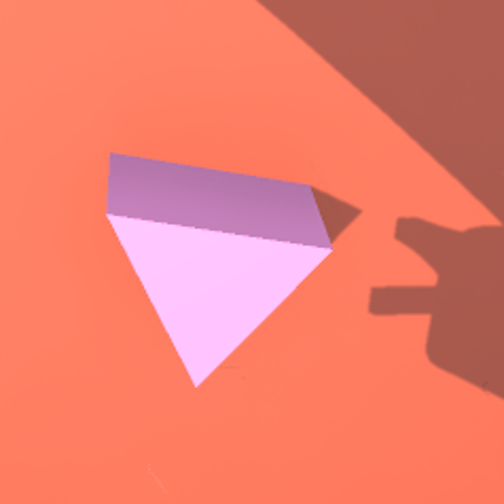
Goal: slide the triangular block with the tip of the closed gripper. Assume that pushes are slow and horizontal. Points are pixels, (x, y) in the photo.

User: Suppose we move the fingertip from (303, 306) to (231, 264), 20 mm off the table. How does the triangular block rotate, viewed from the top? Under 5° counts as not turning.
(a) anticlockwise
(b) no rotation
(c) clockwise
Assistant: b

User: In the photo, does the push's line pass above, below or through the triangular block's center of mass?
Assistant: Through it

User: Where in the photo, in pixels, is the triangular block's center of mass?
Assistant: (207, 251)

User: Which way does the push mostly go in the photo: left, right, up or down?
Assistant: left
